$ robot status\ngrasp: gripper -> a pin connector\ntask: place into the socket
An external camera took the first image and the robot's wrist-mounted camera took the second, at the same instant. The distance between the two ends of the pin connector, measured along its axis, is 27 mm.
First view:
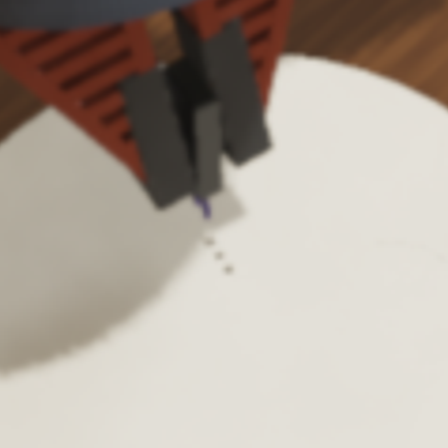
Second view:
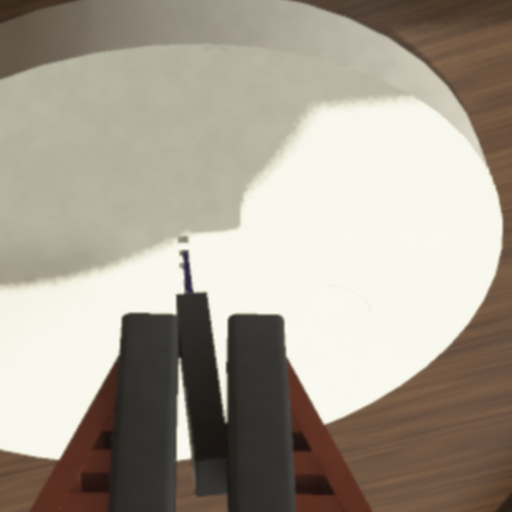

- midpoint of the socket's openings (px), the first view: [218, 255]
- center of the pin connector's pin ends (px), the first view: [196, 203]
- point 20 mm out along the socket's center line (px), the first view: [215, 169]
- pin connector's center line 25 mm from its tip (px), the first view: [191, 91]
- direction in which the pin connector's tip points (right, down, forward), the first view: [-0.04, 0.60, 0.80]
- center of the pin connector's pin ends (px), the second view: [185, 267]
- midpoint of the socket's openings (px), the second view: [183, 253]
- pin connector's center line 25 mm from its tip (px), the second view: [210, 459]
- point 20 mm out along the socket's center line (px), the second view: [201, 392]
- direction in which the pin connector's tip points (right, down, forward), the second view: [-0.11, -0.80, 0.59]
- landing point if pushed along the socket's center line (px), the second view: [180, 227]
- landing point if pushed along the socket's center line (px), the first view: [198, 229]
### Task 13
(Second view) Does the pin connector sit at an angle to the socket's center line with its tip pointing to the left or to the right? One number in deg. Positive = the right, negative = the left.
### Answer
0
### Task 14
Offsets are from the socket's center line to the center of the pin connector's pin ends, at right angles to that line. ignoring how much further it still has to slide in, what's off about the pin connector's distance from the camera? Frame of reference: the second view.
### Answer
it's too close
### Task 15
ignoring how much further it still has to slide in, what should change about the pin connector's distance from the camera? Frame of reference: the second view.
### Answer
make it farther
